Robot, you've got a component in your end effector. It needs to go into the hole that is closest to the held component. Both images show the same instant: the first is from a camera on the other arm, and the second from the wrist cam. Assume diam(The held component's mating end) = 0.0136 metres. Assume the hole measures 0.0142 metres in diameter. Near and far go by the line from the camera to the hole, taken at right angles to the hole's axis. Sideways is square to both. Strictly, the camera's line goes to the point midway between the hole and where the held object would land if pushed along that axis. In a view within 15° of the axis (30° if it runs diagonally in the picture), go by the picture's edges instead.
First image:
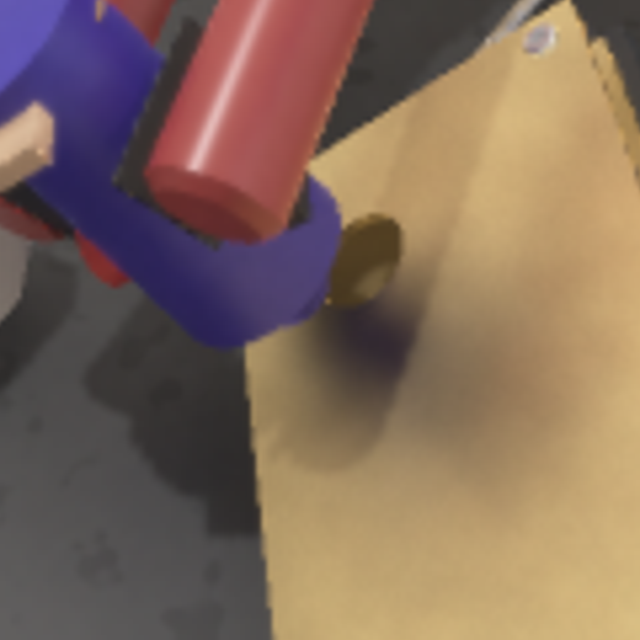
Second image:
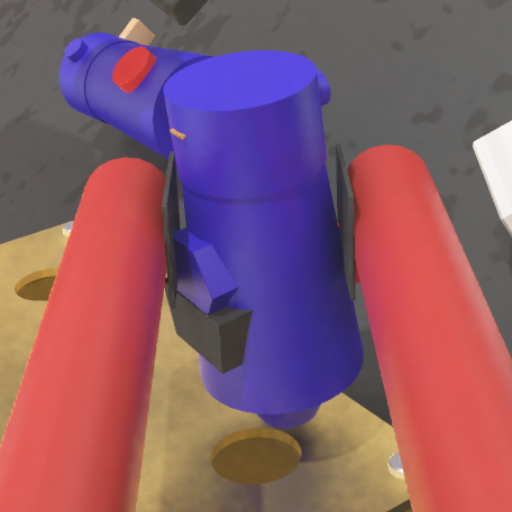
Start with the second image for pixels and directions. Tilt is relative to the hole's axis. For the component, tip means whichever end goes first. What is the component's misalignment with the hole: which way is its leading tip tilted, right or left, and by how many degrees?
Right, 4.0 degrees

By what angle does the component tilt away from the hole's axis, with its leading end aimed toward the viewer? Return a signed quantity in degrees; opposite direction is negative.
-3.7

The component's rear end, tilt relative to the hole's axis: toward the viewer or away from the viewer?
toward

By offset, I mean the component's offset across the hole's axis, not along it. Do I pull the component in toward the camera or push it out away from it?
Pull it in toward the camera, 7.1 mm.

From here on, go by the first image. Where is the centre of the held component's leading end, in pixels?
(297, 295)

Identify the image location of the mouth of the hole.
(360, 259)

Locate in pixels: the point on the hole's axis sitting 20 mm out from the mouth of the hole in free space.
(262, 186)

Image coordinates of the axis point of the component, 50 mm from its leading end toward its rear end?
(41, 73)

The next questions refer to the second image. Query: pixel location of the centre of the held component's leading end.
(288, 408)

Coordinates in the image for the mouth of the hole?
(255, 454)

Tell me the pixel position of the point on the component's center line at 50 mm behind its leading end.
(246, 127)

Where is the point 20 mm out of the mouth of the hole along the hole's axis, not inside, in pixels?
(247, 343)

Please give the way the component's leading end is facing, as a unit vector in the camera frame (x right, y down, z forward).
[0.13, 0.90, 0.41]

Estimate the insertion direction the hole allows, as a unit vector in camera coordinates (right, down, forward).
[0.07, 0.93, 0.35]

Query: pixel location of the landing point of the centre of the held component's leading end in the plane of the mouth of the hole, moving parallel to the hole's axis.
(289, 425)

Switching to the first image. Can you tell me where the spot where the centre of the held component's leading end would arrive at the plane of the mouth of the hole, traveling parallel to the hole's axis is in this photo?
(312, 305)
